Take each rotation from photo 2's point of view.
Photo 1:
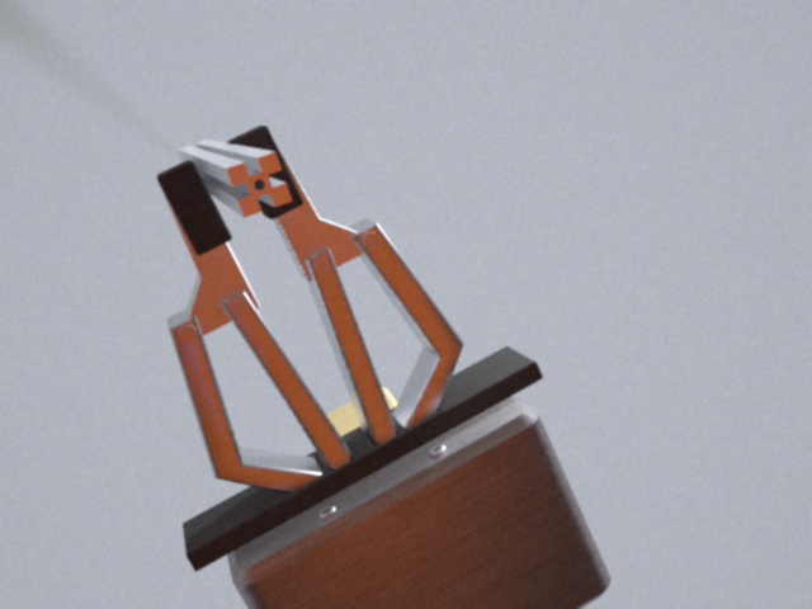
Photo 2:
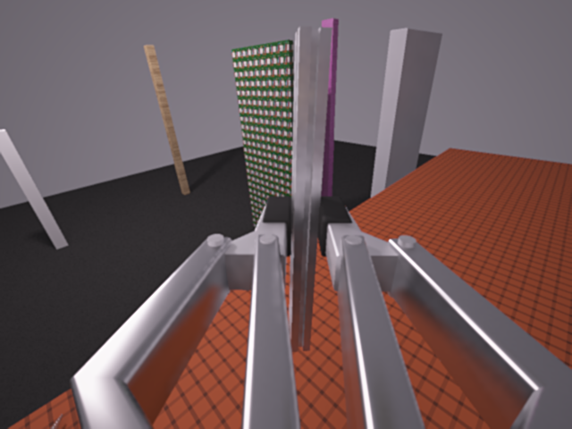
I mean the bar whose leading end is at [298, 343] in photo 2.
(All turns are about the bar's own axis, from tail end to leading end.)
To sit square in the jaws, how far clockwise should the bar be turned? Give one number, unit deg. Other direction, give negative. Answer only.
7
